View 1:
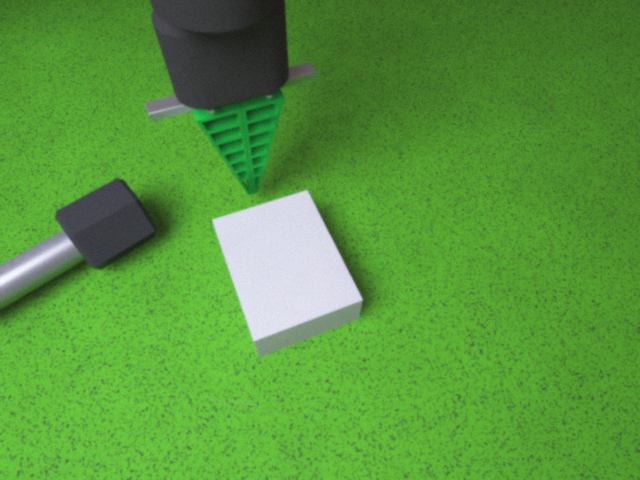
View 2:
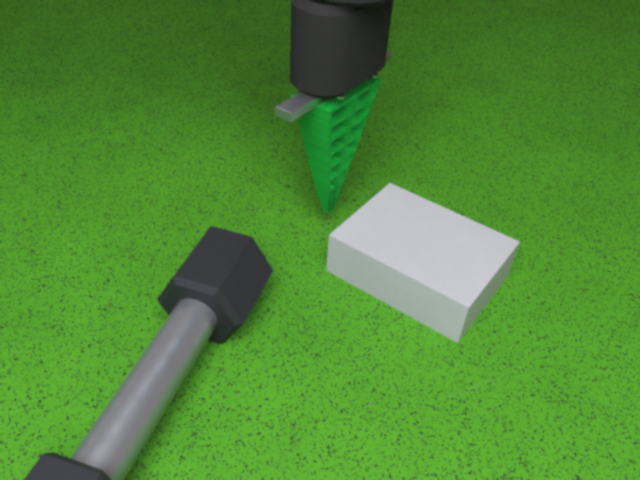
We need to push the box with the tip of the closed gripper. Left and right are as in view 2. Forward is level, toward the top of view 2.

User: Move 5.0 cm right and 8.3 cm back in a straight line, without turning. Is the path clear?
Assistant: No
